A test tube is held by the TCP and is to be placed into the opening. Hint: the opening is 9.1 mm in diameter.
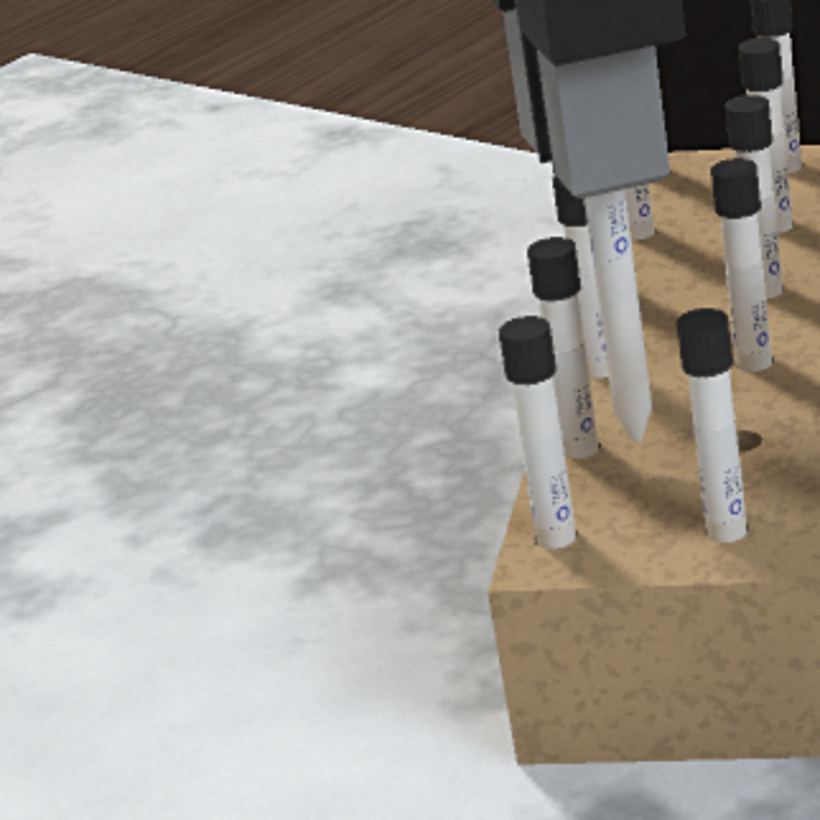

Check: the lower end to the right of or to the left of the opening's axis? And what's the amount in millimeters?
22.1 mm left

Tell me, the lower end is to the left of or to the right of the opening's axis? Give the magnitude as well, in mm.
22.1 mm left

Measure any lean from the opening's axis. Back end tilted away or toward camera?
away

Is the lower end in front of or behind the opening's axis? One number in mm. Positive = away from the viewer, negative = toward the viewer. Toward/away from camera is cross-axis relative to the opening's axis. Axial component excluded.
-6.0

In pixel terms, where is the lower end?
(636,439)

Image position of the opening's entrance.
(741,441)

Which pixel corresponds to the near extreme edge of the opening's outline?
(742,452)

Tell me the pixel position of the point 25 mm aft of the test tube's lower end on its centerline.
(622,333)

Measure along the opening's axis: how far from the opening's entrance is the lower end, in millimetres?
7.0 mm

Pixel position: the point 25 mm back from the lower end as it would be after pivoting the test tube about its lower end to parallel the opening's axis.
(623,336)

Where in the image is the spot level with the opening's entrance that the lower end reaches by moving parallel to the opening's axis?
(640,468)
